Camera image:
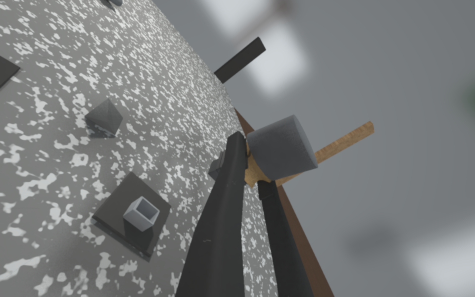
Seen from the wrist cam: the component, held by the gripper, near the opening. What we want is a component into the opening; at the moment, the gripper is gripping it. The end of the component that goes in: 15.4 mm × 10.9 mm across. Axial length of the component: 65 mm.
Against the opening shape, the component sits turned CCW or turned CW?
CCW

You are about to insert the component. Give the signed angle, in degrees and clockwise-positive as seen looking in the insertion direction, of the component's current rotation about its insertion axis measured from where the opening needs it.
-8°

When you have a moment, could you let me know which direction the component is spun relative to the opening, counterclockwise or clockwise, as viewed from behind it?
Counterclockwise

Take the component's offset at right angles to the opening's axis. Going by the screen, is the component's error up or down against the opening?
The error is down on the screen.

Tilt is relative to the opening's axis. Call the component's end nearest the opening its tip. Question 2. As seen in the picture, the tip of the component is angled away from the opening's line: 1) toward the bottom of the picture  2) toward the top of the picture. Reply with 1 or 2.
2

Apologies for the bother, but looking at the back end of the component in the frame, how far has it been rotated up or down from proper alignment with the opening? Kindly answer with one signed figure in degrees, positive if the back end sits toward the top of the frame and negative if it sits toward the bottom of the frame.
-11°

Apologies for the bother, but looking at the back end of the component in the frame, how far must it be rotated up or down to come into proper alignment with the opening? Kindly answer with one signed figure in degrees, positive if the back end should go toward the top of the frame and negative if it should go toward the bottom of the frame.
+11°

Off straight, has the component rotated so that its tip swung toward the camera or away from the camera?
Away from the camera
